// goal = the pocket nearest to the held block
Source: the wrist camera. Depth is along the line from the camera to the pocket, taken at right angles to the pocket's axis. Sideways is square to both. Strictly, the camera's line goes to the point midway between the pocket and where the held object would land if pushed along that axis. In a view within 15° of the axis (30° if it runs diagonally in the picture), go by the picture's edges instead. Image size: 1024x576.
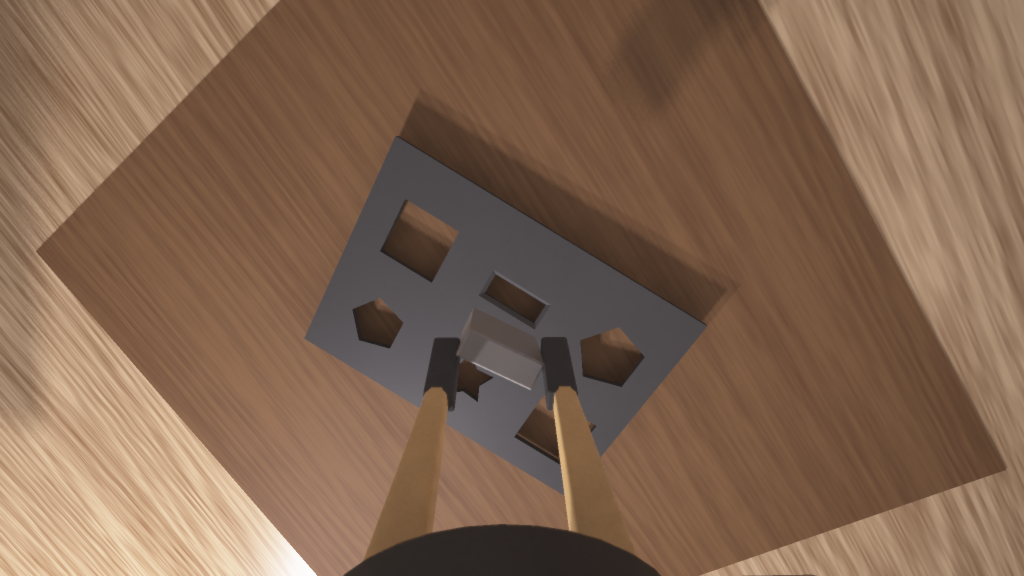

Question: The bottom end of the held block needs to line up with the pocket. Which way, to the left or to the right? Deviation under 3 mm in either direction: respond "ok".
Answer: ok
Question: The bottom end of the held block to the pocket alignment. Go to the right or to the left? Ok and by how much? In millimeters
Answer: 0 mm
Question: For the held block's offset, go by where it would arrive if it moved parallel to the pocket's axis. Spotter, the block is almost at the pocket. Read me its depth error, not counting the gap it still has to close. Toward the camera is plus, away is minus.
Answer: +2 mm
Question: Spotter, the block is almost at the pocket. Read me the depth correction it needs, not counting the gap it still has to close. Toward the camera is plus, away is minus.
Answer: -2 mm
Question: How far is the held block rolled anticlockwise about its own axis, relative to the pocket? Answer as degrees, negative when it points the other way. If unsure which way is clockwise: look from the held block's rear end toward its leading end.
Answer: +4
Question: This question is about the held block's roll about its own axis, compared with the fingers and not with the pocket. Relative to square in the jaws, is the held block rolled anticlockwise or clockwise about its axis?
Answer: clockwise
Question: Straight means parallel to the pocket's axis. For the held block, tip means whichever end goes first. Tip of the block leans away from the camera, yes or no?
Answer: Yes
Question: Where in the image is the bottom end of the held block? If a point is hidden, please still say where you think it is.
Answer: (499, 332)
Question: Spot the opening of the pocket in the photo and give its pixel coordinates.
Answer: (514, 300)
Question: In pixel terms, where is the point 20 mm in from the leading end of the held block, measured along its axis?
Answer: (499, 346)
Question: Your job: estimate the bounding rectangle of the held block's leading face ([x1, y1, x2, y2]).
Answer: [465, 309, 532, 355]
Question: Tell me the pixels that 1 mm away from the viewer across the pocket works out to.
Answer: 2.0
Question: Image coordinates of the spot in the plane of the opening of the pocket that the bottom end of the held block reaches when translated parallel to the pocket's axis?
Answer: (517, 296)
